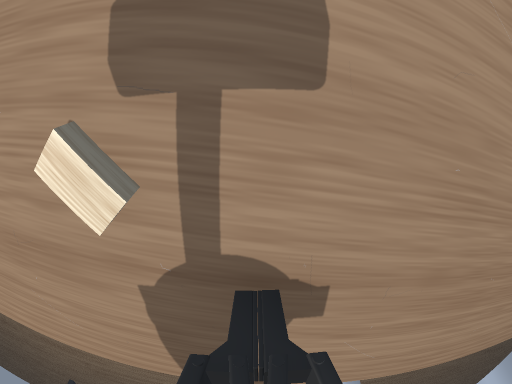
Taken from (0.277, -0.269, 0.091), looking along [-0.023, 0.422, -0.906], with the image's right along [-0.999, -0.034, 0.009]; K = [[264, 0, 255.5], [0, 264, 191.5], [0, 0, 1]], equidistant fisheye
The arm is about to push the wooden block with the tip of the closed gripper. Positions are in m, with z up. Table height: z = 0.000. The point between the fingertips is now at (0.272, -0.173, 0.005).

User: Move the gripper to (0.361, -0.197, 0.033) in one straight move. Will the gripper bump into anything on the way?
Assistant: No

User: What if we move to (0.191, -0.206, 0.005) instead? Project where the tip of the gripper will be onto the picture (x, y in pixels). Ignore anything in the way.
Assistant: (429, 241)

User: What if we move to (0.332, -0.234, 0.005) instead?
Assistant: (109, 177)
